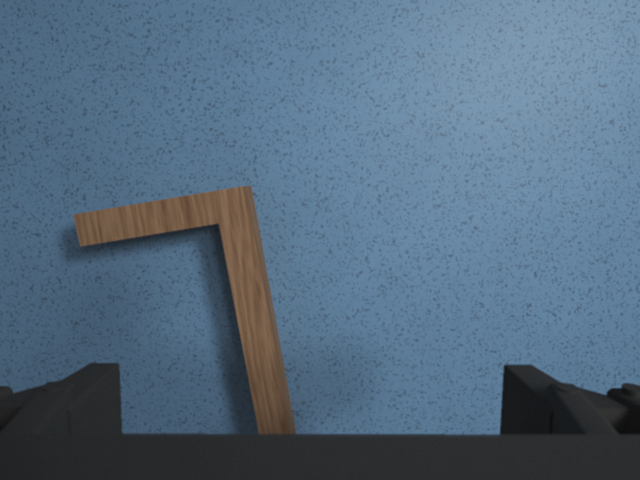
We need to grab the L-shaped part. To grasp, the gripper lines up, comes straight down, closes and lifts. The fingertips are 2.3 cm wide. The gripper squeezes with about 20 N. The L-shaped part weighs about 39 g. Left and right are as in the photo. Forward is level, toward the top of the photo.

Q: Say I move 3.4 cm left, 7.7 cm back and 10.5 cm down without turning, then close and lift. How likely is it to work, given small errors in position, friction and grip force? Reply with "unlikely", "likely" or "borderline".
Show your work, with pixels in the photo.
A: Open fingertips: (146, 449) and (347, 450)
Their height above the table: 0.8 cm
Way in: clear.
The fingers overlap it by 1.4 cm from their tips.
Width at the pads: 1.4 cm
Once gripped, the pads press on it head-on.
Weight: about 39 g
Center of mass: (224, 288), 8.4 cm horizontally from the middle of where it's gripped
The pads can hold that.
Answer: likely
